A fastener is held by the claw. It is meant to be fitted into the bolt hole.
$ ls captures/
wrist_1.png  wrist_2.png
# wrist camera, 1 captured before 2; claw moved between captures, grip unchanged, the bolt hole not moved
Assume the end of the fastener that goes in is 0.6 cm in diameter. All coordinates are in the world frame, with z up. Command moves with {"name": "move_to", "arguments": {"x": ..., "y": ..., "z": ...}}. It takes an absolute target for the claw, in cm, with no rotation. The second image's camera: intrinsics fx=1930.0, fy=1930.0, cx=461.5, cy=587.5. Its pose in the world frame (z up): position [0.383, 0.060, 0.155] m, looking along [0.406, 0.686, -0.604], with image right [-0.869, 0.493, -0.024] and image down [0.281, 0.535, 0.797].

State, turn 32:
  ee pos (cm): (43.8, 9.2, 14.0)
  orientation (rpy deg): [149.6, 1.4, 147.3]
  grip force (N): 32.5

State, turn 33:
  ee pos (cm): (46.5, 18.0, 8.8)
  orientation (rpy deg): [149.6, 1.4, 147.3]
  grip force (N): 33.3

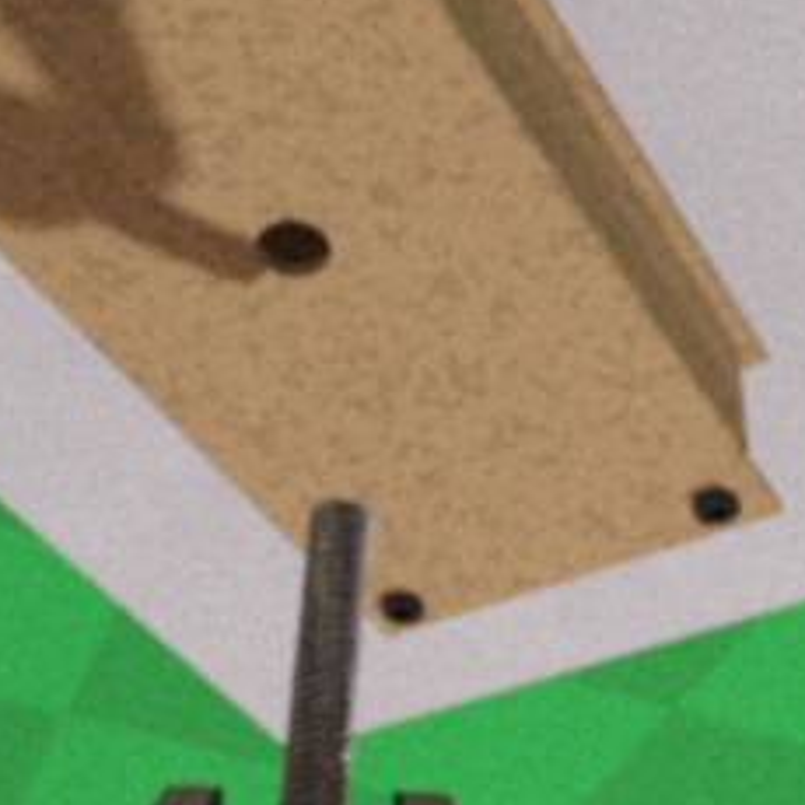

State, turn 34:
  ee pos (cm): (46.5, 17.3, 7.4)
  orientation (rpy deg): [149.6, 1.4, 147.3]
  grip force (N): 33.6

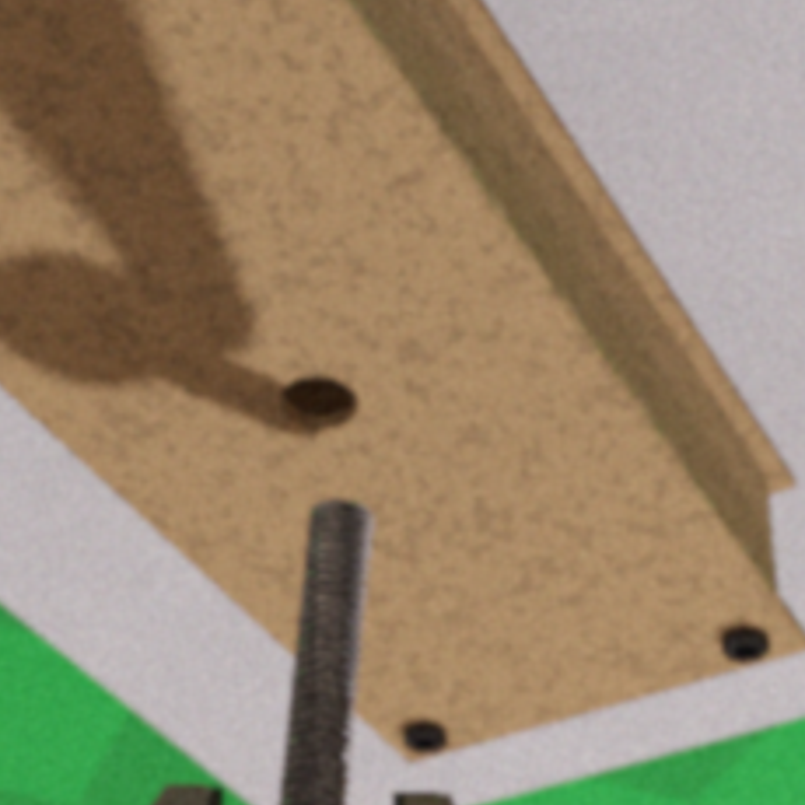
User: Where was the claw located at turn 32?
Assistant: (43.8, 9.2, 14.0)
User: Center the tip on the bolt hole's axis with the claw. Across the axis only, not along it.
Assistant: {"name": "move_to", "arguments": {"x": 46.4, "y": 16.7, "z": 7.4}}
